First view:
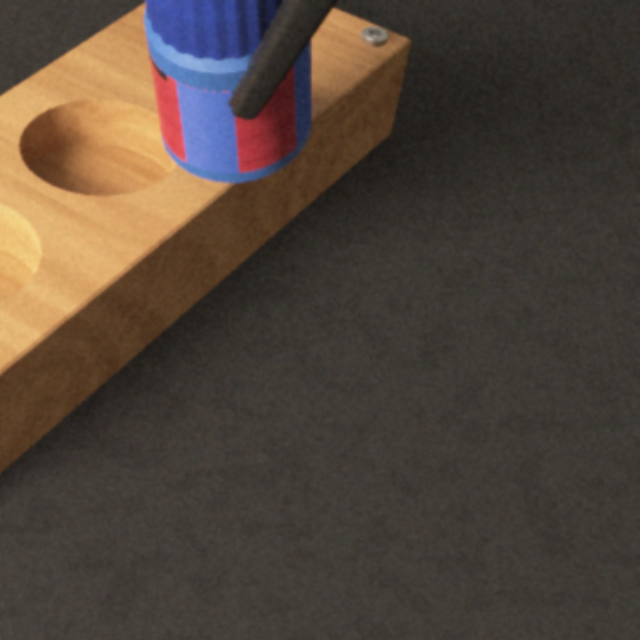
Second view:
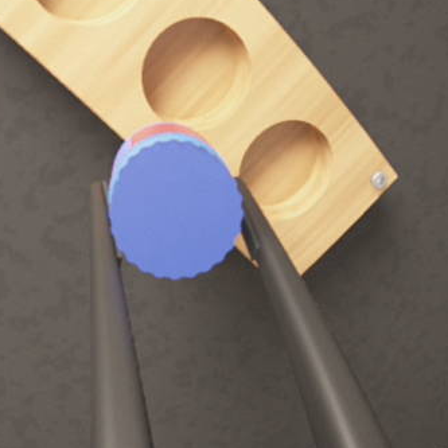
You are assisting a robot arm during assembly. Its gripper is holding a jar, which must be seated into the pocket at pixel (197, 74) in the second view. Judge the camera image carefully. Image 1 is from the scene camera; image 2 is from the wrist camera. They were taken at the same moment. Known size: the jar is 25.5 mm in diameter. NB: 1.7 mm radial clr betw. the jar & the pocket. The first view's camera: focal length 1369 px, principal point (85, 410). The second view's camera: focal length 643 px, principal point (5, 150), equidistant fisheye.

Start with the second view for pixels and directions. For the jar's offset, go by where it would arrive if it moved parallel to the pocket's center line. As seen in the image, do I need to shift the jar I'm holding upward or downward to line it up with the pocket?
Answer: upward

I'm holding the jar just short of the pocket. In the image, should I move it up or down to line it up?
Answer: up

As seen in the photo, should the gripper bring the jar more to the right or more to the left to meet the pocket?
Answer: It should bring it more to the right.

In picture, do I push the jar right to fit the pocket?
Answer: Yes

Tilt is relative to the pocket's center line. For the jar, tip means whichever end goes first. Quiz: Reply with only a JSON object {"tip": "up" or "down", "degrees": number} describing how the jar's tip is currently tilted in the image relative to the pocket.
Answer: {"tip": "down", "degrees": 11}

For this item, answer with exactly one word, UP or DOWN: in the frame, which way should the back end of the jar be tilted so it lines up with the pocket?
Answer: DOWN

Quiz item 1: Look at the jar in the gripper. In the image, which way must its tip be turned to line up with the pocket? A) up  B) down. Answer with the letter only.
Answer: A

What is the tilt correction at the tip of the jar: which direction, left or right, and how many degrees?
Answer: Left, 12°
